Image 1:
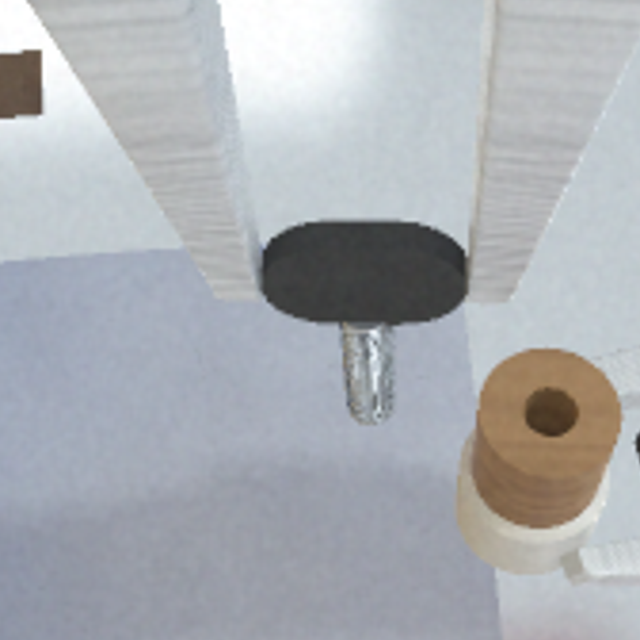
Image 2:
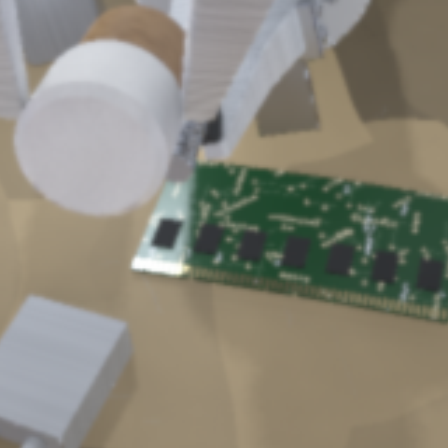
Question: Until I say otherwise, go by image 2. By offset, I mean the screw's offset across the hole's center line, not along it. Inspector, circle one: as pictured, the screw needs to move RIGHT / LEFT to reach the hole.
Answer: Left
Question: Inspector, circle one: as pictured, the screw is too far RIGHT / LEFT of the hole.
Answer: Right
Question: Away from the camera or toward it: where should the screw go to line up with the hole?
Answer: Toward it
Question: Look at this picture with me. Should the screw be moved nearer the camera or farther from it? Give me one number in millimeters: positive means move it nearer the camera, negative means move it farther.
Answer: +18.1 mm
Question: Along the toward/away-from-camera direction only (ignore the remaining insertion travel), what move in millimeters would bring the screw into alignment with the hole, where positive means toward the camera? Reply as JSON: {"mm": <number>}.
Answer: {"mm": 18.1}
